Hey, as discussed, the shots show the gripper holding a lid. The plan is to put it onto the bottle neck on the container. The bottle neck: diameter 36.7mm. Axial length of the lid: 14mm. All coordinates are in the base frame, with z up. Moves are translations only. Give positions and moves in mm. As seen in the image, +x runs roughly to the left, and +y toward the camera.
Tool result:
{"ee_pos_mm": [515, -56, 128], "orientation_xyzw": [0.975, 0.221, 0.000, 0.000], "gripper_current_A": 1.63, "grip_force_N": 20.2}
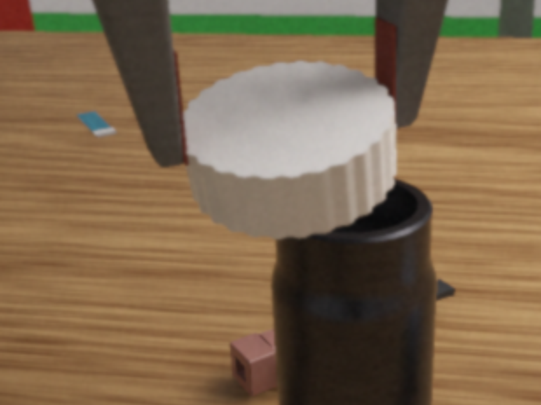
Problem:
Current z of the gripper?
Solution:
128 mm
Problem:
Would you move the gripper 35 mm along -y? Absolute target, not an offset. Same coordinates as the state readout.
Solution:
[515, -91, 128]
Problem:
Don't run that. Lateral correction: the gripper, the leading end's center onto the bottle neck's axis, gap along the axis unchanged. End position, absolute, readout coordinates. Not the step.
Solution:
[504, -75, 128]
